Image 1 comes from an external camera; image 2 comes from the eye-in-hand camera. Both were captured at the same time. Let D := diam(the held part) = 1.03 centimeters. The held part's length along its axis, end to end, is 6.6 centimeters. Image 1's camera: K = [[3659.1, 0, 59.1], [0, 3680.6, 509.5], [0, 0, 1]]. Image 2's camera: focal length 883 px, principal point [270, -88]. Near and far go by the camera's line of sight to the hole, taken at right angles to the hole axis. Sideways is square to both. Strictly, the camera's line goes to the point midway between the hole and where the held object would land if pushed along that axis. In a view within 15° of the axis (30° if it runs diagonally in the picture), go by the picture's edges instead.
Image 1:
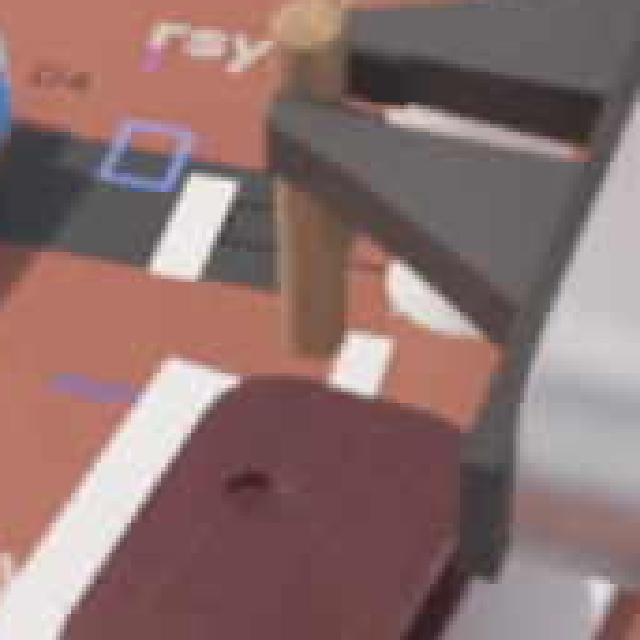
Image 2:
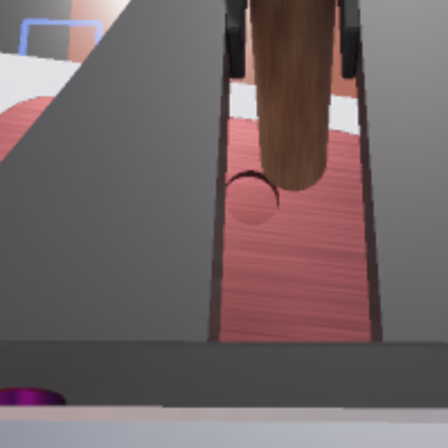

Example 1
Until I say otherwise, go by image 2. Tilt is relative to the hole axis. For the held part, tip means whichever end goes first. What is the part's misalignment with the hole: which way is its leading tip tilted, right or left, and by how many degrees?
Right, 10 degrees
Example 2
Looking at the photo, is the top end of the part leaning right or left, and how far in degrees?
Left, 10°
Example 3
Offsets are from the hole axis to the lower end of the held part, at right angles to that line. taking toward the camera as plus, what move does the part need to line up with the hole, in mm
-5.8 mm
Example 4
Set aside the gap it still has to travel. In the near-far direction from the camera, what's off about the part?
It's too near the camera.
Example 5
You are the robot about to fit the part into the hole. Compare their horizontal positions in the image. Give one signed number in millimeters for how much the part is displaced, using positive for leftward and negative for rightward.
-4.4 mm
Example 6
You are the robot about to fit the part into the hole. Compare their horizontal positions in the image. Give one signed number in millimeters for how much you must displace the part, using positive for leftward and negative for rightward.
+4.4 mm
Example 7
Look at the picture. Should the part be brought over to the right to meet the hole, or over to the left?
left
